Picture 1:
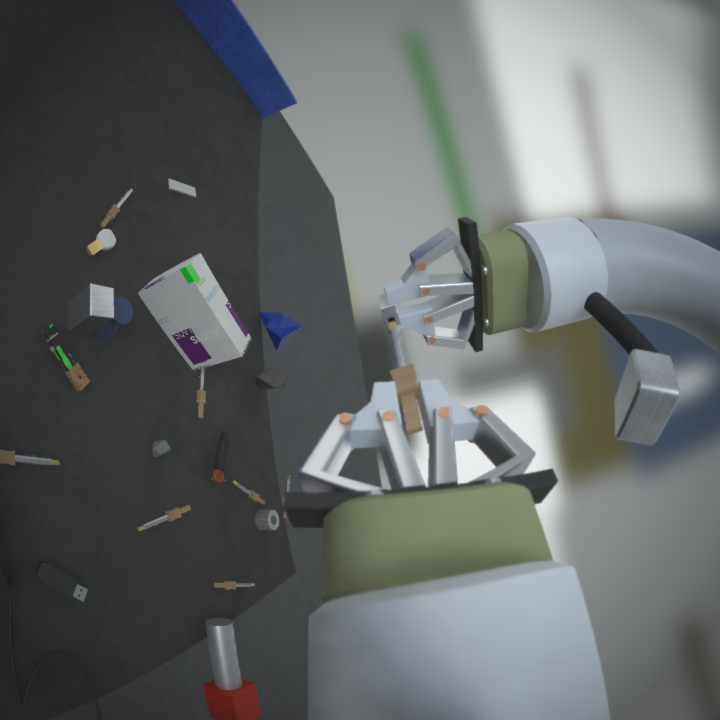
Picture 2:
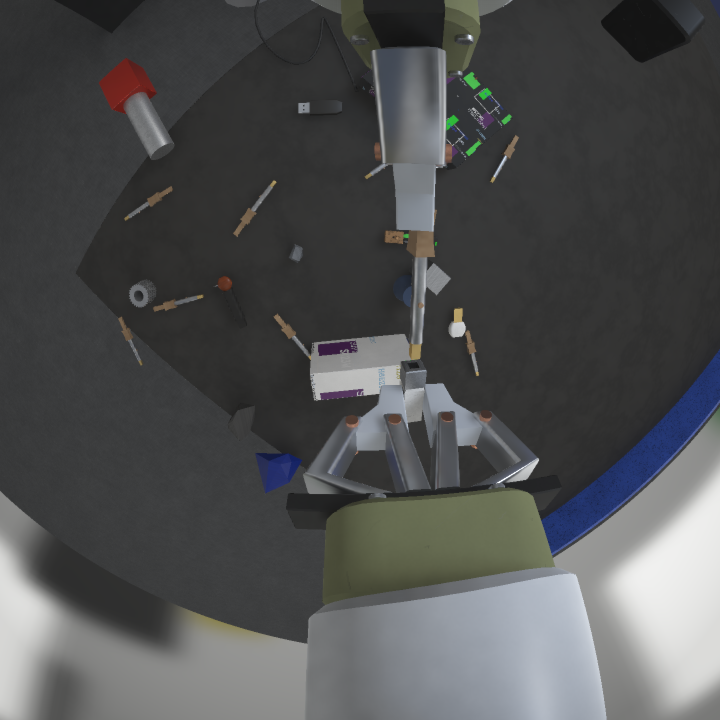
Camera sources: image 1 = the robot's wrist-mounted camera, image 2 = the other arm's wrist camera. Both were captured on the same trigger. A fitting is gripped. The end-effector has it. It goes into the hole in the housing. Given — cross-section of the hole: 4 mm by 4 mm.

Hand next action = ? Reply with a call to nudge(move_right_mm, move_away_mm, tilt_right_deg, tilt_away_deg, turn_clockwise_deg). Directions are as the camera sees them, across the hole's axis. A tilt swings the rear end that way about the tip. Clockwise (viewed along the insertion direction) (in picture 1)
nudge(-0.1, 0.1, 0, 0, 0)

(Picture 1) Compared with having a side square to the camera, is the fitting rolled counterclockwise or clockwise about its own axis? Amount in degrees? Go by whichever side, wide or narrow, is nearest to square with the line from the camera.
Hard to tell from this view: somewhere between 5 degrees clockwise and 38 degrees counterclockwise. I'd look again from closer, or from another side.

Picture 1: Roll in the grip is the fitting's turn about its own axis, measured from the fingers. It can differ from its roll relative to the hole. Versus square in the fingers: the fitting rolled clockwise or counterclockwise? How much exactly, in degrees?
Unclear from this view: somewhere between 11 degrees clockwise and 26 degrees counterclockwise. I'd look again from closer, or from another side.
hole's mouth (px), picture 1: (391, 320)
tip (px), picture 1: (392, 324)
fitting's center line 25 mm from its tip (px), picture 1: (398, 351)
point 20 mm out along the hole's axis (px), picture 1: (396, 341)
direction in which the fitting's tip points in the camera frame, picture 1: [-0.03, -0.61, 0.79]
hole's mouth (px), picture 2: (413, 365)
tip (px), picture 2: (414, 357)
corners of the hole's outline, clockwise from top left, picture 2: (407, 363), (416, 362), (419, 367), (410, 368)
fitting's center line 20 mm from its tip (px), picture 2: (417, 309)
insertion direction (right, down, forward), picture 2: [0.03, 0.84, 0.55]
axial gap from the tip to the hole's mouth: 4 mm
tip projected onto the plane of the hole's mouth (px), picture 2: (413, 365)
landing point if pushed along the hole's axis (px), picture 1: (391, 320)
